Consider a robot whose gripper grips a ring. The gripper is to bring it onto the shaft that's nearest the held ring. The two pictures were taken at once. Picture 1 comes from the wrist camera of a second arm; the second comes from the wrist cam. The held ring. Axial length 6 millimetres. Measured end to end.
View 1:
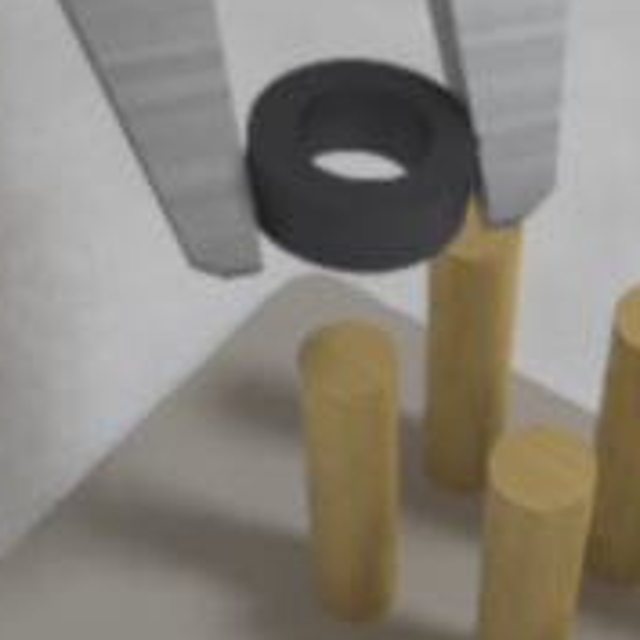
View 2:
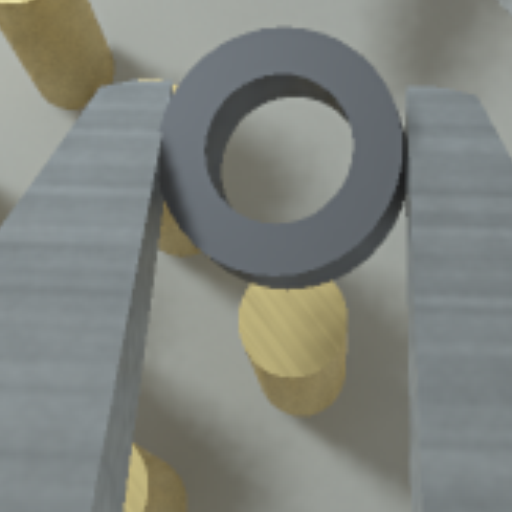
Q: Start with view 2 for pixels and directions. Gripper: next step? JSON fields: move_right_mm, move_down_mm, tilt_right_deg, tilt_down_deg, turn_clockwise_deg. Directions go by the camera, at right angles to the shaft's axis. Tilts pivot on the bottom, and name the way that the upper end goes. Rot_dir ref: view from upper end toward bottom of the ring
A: {"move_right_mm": -0.5, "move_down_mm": 6.5, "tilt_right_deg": 7, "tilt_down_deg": 0, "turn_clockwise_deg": 0}
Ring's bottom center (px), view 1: [355, 197]
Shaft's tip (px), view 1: [347, 358]
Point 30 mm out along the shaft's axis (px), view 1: [337, 81]
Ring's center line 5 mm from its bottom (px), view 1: [362, 142]
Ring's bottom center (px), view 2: [292, 167]
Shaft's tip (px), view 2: [292, 319]
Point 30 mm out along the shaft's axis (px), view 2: [281, 254]
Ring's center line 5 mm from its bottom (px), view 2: [280, 150]
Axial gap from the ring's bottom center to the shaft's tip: 24.9 mm
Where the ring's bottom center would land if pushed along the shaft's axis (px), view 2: [299, 235]
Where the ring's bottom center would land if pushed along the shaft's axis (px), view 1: [361, 417]

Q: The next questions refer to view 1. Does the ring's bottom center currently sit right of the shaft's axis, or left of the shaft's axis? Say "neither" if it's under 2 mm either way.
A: neither

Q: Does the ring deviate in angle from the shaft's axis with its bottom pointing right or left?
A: Left

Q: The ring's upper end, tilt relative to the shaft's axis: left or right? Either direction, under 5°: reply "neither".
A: Right
